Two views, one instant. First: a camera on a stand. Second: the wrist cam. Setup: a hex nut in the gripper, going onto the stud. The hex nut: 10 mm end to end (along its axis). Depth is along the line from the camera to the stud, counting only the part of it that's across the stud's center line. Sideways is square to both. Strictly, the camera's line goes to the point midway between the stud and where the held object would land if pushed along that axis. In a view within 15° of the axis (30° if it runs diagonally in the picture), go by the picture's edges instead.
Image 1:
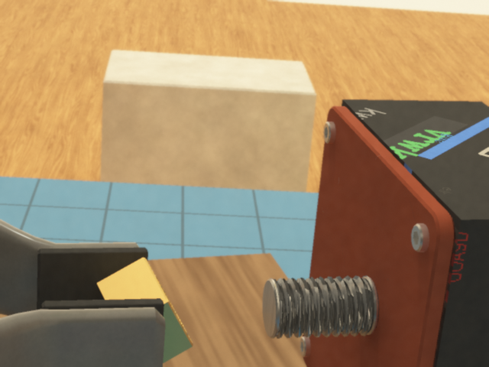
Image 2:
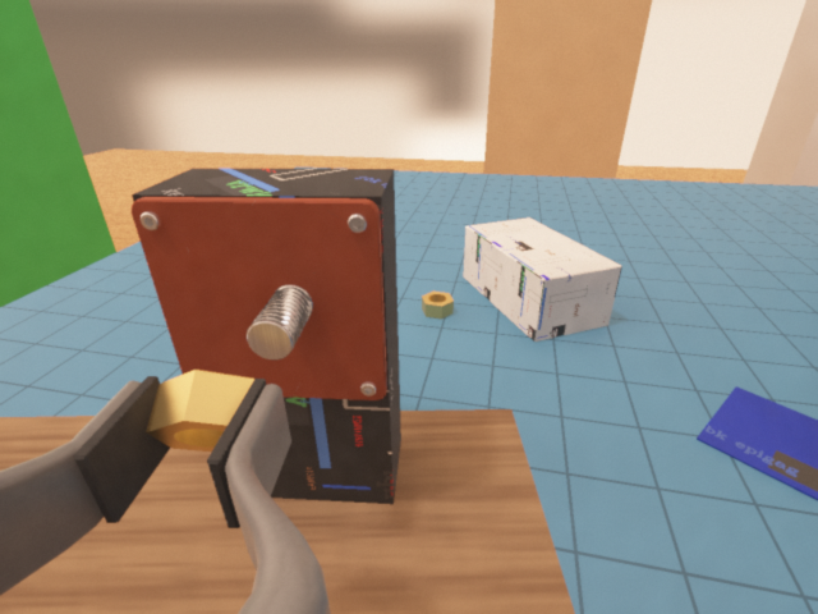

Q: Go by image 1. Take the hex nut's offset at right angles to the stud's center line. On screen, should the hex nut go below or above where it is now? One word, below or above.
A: below
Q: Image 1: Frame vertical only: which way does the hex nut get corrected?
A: Toward the bottom
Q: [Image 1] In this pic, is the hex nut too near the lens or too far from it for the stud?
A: Too far
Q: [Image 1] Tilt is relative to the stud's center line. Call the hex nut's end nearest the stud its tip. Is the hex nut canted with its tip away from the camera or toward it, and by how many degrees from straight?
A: Tip toward the camera, 9°
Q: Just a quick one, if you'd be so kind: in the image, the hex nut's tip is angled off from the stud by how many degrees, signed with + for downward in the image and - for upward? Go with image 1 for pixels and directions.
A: -28°
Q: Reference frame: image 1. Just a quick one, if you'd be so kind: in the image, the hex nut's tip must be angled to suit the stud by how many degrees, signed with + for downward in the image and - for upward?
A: +28°
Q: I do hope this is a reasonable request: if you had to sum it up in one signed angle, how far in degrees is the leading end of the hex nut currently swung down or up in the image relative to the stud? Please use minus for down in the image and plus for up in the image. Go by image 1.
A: +28°
